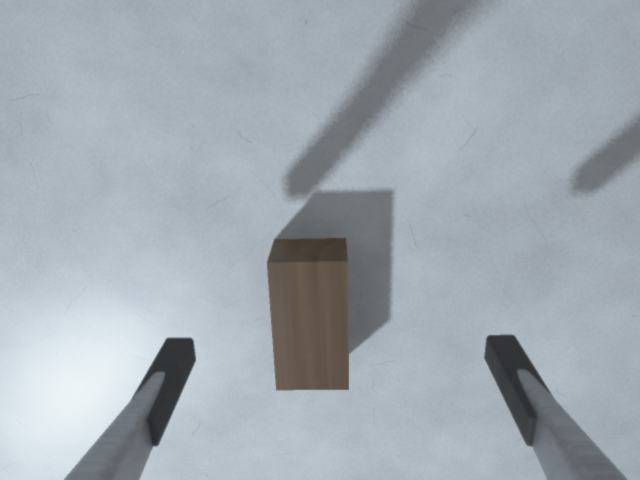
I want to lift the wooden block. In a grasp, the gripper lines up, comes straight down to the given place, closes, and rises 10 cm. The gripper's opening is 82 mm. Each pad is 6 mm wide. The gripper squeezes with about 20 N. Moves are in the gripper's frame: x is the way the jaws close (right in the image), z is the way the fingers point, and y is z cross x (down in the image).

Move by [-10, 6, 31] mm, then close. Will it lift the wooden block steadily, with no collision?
Yes

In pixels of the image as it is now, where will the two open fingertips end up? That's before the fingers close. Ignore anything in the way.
[191, 314] and [428, 312]

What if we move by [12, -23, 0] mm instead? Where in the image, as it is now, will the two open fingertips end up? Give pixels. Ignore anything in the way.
[231, 277] and [540, 273]

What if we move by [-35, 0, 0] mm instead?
[74, 350] and [358, 348]
